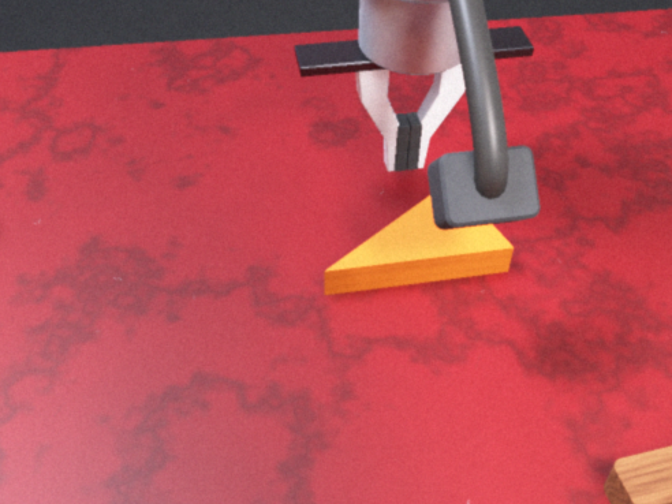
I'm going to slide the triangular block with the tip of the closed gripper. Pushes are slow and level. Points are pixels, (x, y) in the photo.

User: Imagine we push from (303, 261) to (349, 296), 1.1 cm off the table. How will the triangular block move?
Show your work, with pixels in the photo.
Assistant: In the photo, it goes mostly right.
The center of mass is at (429, 243).
The push's line passes below the center of mass.
Pushing right, below the center of mass, turns it counterclockwise.
Answer: It slides, and turns counterclockwise by about 25° (seen from above).
